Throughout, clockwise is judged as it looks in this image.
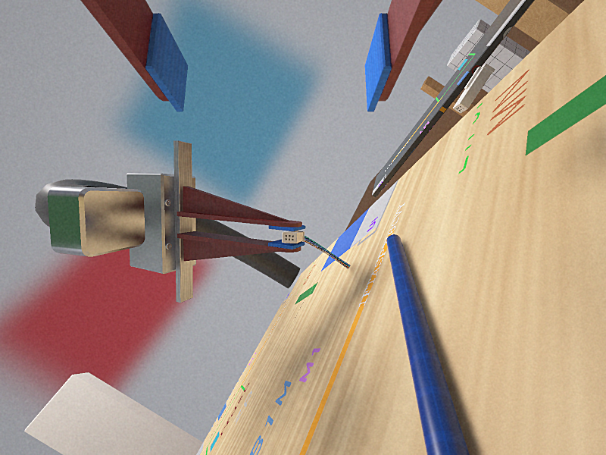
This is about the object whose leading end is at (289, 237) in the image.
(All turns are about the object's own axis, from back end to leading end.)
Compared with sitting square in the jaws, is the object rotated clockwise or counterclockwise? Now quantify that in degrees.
0°
